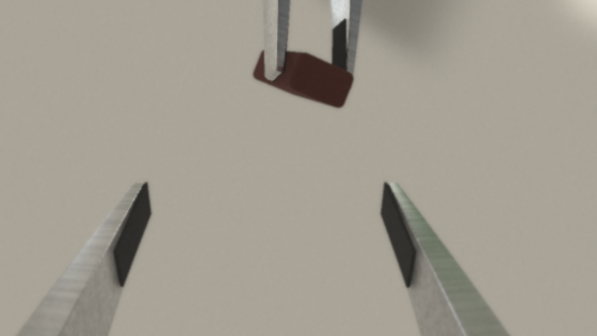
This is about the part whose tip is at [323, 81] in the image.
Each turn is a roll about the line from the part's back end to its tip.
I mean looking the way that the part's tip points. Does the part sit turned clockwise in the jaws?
No

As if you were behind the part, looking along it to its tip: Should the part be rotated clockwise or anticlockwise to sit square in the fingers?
Clockwise

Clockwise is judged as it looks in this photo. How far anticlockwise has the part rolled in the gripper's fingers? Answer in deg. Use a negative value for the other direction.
-7

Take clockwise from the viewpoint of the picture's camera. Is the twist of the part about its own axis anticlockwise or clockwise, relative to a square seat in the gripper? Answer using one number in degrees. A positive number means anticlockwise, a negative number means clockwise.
-7
